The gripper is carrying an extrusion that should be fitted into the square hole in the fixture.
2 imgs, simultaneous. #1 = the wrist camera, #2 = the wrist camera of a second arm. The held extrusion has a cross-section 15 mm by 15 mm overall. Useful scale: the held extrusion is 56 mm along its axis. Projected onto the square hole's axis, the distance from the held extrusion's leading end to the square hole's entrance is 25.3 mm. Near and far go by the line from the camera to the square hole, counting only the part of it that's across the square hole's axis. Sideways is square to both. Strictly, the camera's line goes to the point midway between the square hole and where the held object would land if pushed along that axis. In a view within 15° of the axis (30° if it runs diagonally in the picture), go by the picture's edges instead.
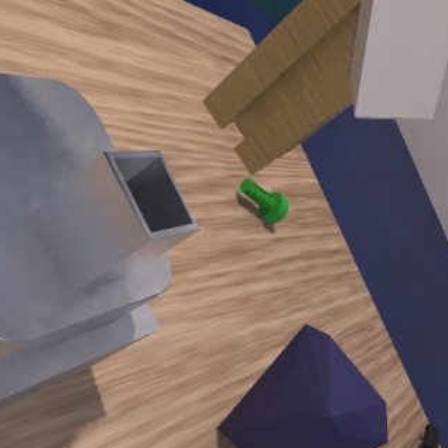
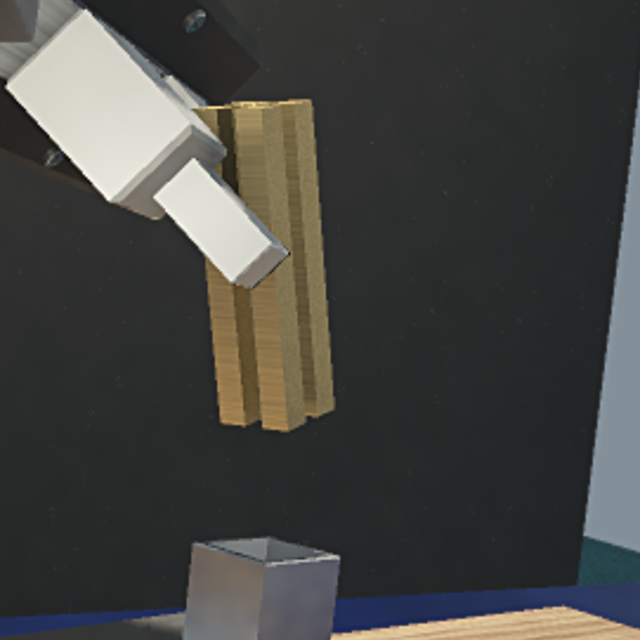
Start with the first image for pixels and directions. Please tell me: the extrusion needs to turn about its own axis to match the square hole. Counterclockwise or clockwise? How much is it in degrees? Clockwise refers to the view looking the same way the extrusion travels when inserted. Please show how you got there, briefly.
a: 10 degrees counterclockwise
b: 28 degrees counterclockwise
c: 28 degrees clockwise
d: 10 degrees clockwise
Across its tip, its midline runs from (226, 89) to (273, 161)
Matched to the square hole, that would run from (231, 88) to (269, 163)
So it's rolled about 10° counterclockwise
So: d

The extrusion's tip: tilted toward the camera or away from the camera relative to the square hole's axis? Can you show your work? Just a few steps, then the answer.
If it were straight, the extrusion would be seen about 69° from end-on
It's seen about 54° from end-on
Its tail end leans 69 - 54 = 15° toward the camera, so its tip points away from the camera
So: away

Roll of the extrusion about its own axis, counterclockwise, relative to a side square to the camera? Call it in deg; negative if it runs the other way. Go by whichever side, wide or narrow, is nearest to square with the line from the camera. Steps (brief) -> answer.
Across its tip, its midline runs from (226, 89) to (273, 161)
Square to the camera, that would run from (223, 91) to (275, 159)
So it's rolled about 7° clockwise
So: -7

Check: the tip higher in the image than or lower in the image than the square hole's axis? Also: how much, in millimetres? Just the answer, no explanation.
lower, 0.4 mm

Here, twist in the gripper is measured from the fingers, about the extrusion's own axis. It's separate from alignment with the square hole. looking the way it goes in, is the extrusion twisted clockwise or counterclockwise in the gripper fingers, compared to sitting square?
clockwise

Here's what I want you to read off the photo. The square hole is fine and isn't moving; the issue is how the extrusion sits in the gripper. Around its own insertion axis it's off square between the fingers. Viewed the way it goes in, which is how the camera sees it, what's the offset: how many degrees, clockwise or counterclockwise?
25 degrees clockwise
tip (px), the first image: (250, 126)
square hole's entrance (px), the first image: (155, 192)
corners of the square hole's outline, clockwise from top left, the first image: (113, 158), (159, 156), (193, 223), (151, 232)
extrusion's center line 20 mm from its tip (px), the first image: (333, 53)
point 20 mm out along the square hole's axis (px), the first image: (229, 137)
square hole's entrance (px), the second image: (267, 548)
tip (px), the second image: (278, 415)
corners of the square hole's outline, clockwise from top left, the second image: (206, 543), (268, 537), (327, 554), (265, 561)
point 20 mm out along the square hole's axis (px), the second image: (278, 443)
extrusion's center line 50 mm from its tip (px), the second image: (255, 142)
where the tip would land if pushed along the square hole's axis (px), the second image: (263, 550)
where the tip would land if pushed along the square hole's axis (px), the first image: (152, 197)

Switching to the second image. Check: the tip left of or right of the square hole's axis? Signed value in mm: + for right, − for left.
-0.6

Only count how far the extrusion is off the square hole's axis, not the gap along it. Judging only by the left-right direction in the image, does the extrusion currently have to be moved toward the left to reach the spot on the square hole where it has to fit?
No

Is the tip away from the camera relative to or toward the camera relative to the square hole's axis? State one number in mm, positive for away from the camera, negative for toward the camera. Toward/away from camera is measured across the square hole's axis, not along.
-2.0

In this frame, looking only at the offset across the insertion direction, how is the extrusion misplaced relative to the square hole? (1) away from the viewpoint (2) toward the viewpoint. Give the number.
2
